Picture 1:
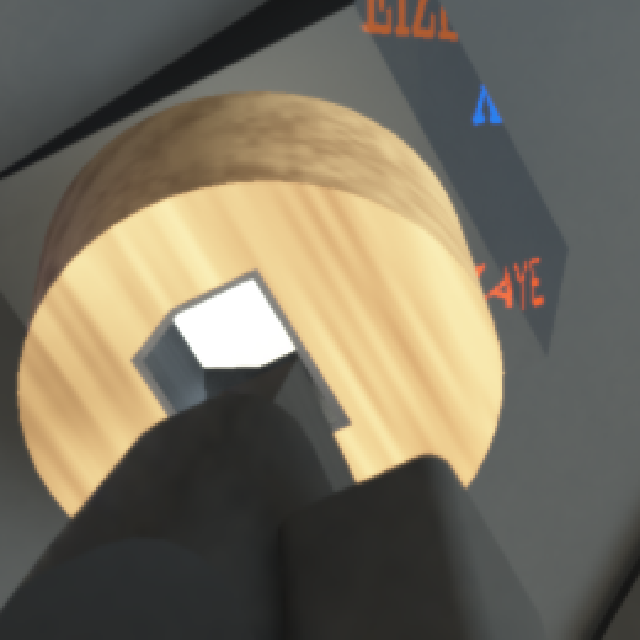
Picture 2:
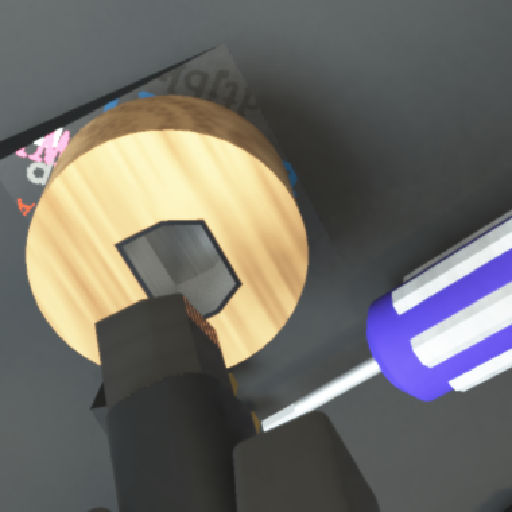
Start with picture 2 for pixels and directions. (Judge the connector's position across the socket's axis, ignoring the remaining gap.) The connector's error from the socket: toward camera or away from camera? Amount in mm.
Away from camera, 1 mm.
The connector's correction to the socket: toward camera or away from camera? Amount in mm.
Toward camera, 1 mm.
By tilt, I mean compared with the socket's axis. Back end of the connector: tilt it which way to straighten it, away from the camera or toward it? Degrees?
Toward the camera, 22°
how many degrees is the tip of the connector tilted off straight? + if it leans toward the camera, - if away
+22°
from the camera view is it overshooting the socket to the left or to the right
to the left
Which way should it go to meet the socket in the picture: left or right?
Right
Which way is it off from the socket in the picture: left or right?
Left
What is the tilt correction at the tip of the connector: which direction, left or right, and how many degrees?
Right, 13°
